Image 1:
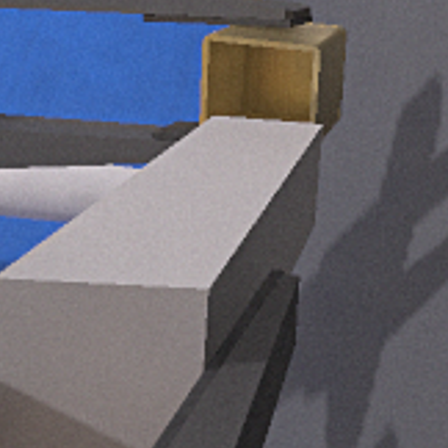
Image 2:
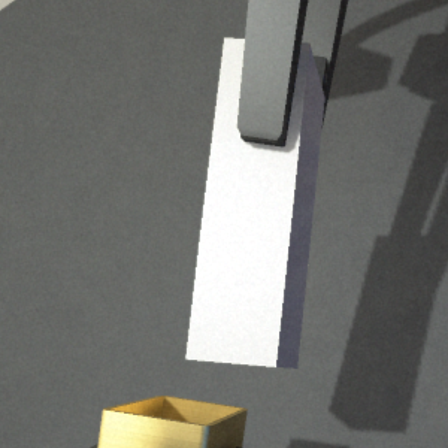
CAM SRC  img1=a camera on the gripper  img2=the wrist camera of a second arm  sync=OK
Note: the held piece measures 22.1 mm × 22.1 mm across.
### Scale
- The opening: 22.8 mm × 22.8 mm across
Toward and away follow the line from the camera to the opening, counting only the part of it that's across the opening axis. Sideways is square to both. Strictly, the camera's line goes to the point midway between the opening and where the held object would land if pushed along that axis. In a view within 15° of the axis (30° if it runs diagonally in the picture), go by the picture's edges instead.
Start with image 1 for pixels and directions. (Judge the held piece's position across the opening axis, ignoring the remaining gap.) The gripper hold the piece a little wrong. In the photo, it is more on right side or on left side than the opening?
Right side
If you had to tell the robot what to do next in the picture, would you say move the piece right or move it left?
I'd say move it left.
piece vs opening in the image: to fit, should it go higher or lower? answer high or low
high
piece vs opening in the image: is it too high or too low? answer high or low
low
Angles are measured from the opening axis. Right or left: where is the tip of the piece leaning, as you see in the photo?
left
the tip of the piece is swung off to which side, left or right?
left
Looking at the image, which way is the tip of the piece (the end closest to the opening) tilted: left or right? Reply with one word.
left
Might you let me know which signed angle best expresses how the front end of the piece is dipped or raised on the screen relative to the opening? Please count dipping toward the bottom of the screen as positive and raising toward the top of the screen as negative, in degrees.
+3.1°
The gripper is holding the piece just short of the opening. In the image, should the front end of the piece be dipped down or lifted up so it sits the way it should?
up
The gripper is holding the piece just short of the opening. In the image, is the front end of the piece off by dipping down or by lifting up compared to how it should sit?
down
